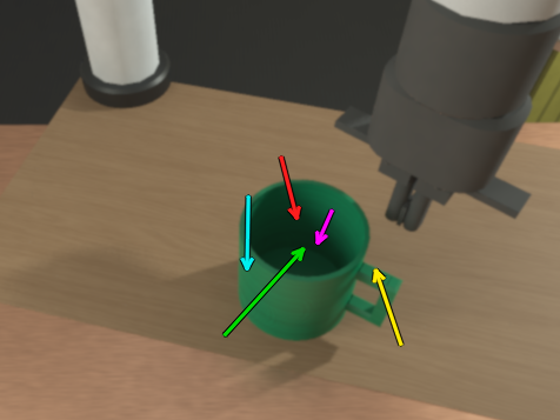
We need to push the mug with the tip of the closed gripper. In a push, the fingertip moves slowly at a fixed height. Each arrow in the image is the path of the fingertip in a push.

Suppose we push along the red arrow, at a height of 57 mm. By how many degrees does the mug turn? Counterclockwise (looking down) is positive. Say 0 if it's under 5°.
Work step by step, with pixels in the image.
The push goes from (281, 157) to (296, 217).
In the image, it goes mostly down.
The center of mass is at (304, 270). Projected to the push's height, it's at (308, 250).
The push's line passes through the center of mass.
Pushing down, through the center of mass, slides it with almost no turn.
Answer: 0
